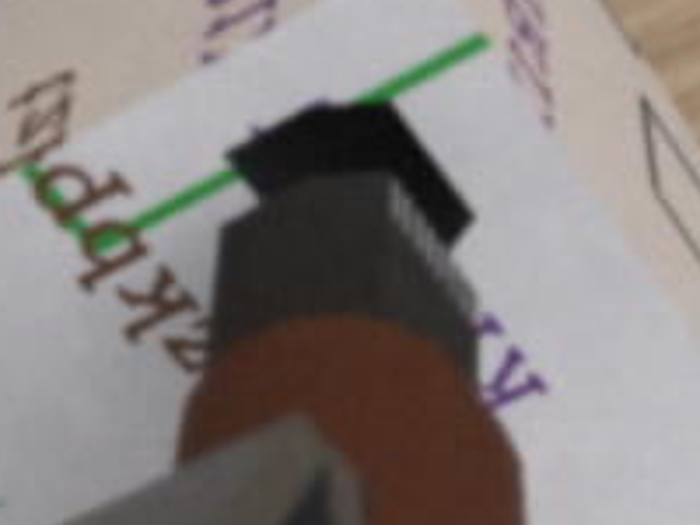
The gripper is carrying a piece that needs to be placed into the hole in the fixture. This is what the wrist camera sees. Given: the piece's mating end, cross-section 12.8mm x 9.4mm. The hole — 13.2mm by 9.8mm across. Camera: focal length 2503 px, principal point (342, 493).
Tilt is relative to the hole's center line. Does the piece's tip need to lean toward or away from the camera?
It needs to lean toward the camera.
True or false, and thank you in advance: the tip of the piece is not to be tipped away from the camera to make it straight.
True
